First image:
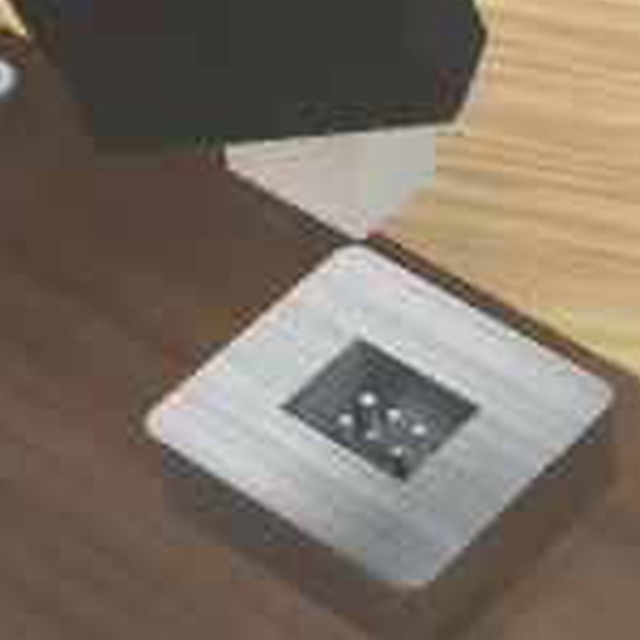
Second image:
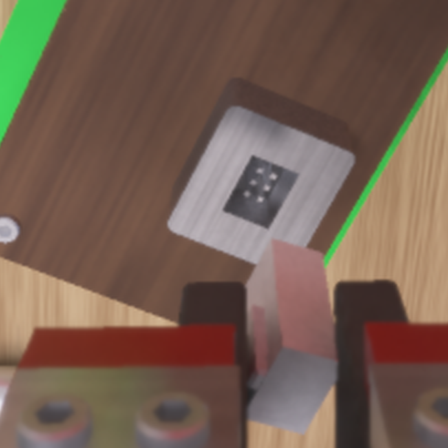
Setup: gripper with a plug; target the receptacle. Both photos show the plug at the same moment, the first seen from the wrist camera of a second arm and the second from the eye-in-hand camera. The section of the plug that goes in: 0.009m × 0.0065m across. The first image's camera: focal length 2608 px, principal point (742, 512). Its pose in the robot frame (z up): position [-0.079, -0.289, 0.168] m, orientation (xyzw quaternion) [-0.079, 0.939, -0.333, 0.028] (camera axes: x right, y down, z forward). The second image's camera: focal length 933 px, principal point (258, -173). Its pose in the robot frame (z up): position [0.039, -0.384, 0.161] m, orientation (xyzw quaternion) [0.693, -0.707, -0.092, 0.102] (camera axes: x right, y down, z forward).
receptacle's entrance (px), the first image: (380, 408)
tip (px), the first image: (332, 176)
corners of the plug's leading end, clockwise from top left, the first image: (228, 172), (306, 110), (436, 180), (359, 245)
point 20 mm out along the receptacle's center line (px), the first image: (339, 155)
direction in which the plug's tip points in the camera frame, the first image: [-0.08, 0.65, 0.76]
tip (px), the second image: (281, 271)
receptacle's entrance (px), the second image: (260, 192)
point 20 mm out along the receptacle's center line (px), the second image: (263, 307)
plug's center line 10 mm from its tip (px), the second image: (288, 346)
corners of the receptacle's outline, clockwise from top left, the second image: (252, 154), (299, 174), (268, 229), (221, 210)
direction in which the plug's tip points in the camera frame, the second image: [-0.06, -0.35, 0.94]
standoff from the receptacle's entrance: 16 mm
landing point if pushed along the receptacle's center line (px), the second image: (276, 183)
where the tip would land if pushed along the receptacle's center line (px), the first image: (366, 378)

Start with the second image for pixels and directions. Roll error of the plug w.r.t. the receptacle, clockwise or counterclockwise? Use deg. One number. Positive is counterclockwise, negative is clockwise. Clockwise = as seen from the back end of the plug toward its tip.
3

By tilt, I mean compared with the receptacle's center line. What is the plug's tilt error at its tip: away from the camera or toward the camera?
The tip is off by 5° toward the camera.

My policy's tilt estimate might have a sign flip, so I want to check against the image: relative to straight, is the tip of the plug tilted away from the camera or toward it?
The tip is tilted toward the camera.

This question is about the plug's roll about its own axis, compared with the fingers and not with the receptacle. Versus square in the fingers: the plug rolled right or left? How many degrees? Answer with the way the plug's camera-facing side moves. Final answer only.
23° right

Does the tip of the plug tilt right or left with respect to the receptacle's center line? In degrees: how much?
2° left

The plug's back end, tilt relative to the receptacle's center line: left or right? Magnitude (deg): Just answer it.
2° right

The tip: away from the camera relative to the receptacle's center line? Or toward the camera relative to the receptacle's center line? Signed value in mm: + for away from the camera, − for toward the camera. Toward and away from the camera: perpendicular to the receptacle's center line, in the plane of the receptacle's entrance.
-1

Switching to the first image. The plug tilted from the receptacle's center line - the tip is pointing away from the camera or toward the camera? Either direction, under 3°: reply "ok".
ok

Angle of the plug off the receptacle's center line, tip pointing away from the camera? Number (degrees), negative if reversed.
-1
